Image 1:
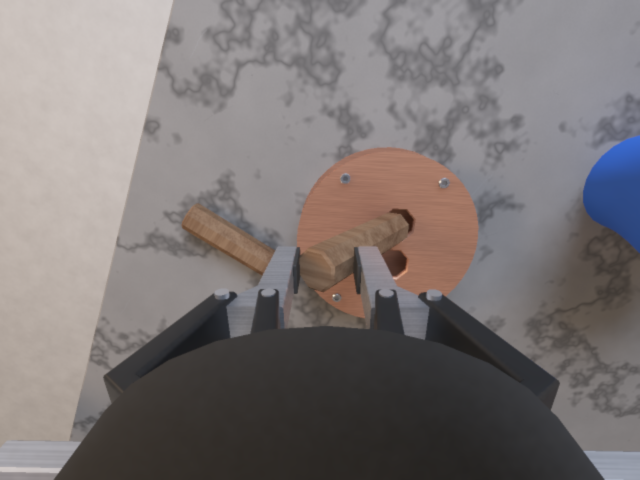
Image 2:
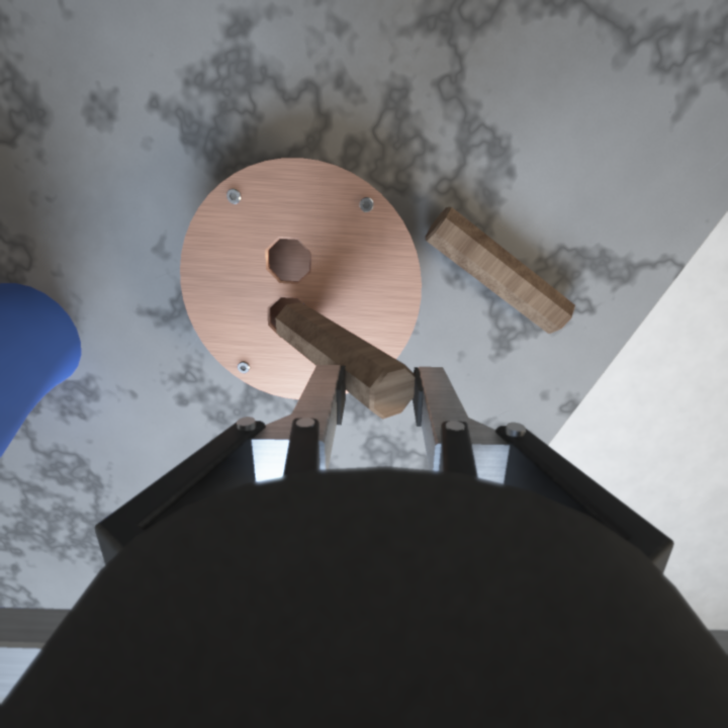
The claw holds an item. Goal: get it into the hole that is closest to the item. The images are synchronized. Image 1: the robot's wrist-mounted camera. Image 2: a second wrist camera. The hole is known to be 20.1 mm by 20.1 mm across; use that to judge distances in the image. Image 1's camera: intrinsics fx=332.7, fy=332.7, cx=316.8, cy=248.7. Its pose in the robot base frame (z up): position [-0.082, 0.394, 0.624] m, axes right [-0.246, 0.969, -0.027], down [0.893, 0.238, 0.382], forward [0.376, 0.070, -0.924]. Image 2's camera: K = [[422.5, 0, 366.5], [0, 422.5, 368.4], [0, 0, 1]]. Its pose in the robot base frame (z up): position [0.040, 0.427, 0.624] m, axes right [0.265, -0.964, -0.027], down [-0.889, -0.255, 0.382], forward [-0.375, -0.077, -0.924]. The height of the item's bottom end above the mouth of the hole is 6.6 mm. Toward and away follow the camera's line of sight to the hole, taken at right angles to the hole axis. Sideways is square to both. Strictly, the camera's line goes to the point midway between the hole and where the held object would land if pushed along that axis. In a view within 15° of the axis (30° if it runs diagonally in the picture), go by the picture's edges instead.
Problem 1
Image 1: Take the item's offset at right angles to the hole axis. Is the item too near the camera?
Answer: Yes
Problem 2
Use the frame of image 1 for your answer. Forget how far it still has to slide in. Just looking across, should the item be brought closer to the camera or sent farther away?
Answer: farther away
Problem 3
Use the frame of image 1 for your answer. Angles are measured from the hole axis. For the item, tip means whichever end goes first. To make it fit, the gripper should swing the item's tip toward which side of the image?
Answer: Left
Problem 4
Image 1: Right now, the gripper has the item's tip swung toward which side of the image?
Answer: Right
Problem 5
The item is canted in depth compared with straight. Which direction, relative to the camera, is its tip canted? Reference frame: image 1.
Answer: Away from the camera
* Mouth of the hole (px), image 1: [397, 225]
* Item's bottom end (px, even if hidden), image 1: [393, 228]
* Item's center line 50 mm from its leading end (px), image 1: [354, 249]
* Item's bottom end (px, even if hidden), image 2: [293, 322]
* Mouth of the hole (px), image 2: [289, 317]
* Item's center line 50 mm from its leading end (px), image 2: [344, 357]
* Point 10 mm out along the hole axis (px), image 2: [285, 323]
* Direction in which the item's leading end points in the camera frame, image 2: [-0.54, -0.37, 0.76]
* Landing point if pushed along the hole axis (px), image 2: [296, 318]
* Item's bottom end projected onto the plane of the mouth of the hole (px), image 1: [392, 224]
